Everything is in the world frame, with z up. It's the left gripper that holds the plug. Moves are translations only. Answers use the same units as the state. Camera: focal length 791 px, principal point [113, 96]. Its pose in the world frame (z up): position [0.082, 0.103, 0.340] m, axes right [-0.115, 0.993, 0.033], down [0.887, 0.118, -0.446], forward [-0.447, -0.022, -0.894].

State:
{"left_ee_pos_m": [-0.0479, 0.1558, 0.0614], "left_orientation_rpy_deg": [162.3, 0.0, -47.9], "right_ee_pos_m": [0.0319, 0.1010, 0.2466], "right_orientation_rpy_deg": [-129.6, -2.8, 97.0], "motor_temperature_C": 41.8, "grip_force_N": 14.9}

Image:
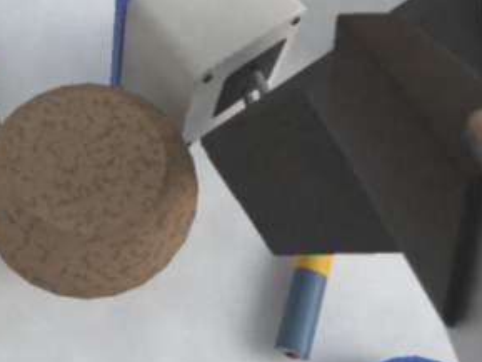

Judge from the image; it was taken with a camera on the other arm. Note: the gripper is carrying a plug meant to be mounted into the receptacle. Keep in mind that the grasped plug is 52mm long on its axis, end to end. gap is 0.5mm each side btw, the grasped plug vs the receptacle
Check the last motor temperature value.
41.8 C

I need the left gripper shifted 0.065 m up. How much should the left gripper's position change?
[0.0000, 0.0000, 0.0650]
